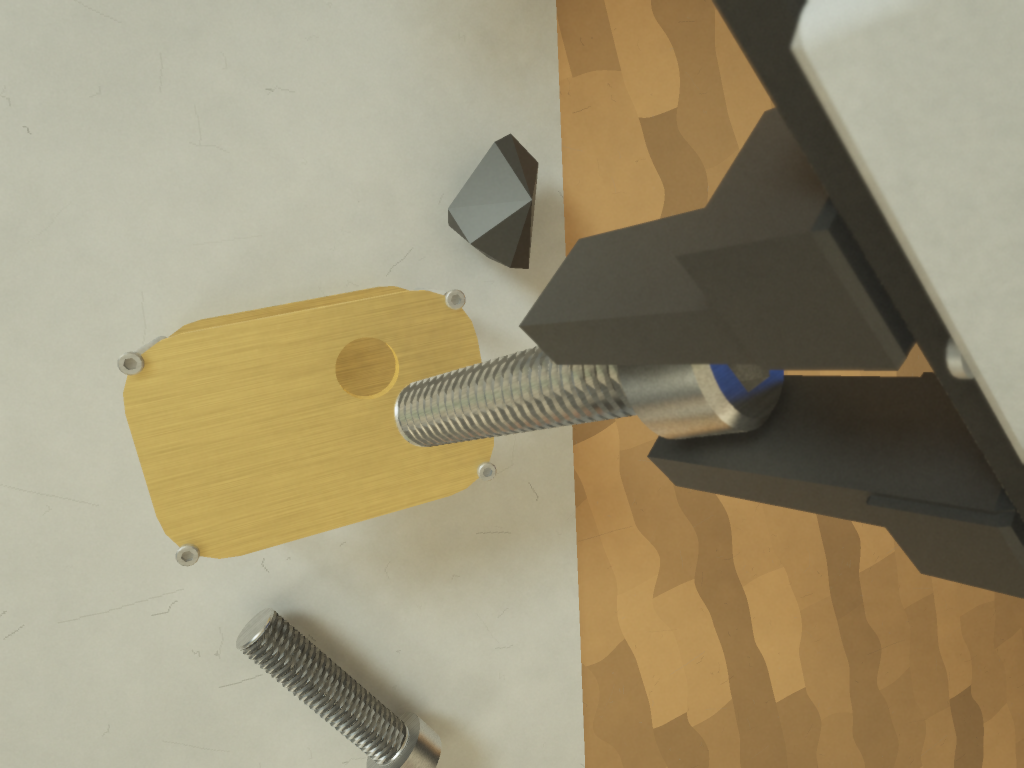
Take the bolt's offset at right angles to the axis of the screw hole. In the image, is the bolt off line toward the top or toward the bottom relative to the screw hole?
Toward the bottom
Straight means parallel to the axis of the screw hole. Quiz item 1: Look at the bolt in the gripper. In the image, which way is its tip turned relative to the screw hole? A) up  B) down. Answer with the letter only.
B
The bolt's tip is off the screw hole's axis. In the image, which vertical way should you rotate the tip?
Up
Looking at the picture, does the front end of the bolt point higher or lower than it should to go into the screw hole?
lower
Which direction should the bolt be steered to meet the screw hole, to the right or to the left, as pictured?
It should be steered to the left.
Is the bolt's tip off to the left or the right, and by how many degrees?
The left, 23°
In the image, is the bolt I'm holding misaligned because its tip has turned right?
No
